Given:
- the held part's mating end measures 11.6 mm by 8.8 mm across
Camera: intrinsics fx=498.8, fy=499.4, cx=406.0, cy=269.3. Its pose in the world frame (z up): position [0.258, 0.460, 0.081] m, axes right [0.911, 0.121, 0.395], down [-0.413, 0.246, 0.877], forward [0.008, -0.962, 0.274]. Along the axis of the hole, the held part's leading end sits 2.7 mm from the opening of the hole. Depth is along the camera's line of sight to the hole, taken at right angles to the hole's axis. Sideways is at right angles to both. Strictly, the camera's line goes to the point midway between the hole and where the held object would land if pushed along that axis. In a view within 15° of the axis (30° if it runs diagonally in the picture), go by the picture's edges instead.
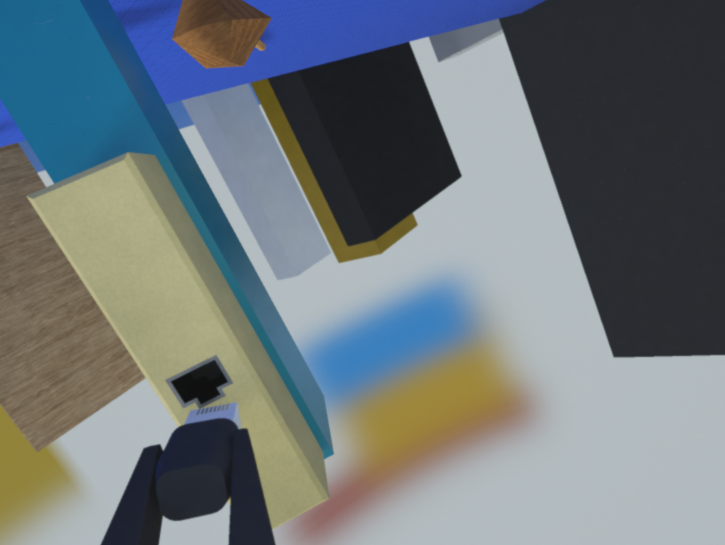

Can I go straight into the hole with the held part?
No. Tilt the held part's rear end 2 degrees to the far side, pivoting on its tip. Turn it 19 degrees counterclockwise, as seen from its rear end. Move the held part 7 mm left and 7 mm to the near side. Then slide it straight in.
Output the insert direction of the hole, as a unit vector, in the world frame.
[-0.12, -0.99, 0.00]
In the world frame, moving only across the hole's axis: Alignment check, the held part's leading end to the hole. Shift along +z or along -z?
-z
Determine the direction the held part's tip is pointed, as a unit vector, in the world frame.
[-0.14, -0.99, 0.04]
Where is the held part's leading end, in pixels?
[216, 417]
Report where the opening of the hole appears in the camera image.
[199, 381]
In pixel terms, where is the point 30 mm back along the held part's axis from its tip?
[195, 482]
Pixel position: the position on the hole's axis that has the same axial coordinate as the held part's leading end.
[198, 385]
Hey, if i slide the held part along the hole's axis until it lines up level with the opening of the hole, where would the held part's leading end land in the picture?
[217, 412]
